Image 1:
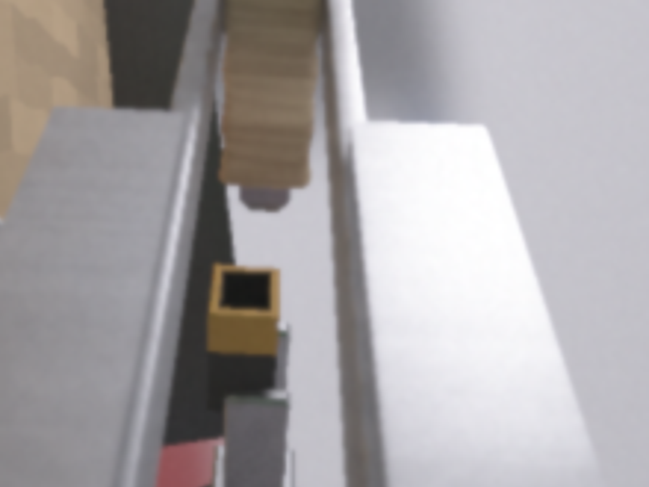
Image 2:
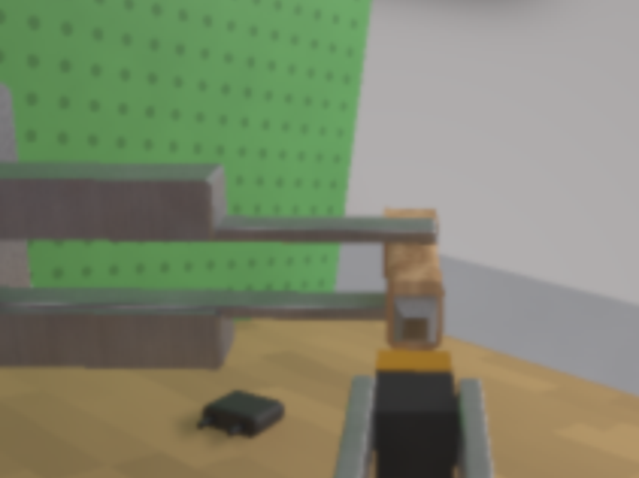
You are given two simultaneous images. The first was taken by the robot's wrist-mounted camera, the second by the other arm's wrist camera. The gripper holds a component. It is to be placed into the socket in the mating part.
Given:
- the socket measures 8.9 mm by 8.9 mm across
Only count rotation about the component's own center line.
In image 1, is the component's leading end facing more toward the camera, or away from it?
away
